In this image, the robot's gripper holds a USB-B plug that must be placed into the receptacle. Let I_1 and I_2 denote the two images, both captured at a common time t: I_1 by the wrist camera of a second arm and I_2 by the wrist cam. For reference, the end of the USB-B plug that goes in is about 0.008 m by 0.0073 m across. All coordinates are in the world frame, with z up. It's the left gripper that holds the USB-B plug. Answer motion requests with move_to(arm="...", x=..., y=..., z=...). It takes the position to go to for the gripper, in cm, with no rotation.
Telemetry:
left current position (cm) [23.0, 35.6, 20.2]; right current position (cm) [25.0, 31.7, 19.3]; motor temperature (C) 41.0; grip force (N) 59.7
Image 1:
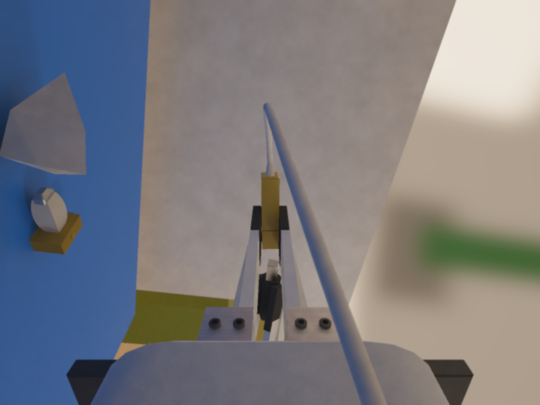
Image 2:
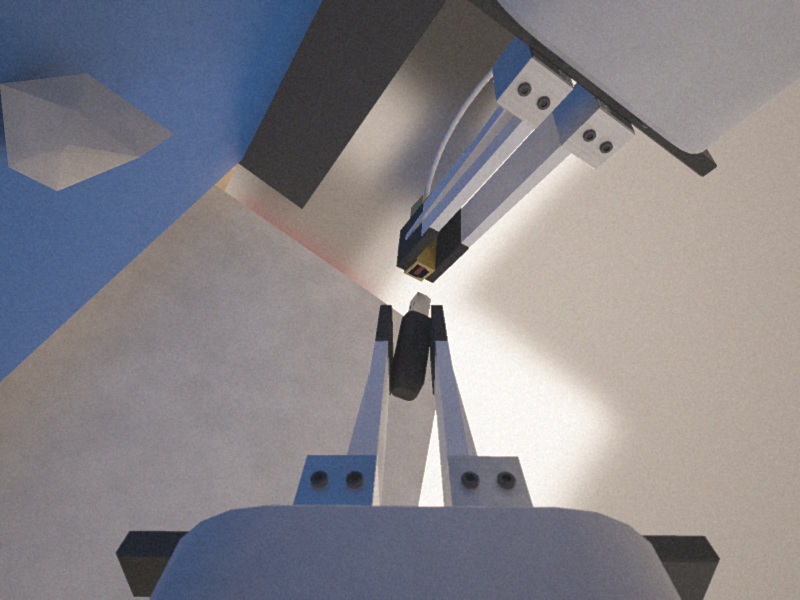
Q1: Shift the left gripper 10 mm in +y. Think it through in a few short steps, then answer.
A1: Now at [23.0, 35.6, 20.2]
Move by [0.0, 1.0, 0.0]
x: 23.0 + 0.0 = 23.0
y: 35.6 + 1.0 = 36.6
z: 20.2 + 0.0 = 20.2
Answer: move_to(arm="left", x=23.0, y=36.6, z=20.2)
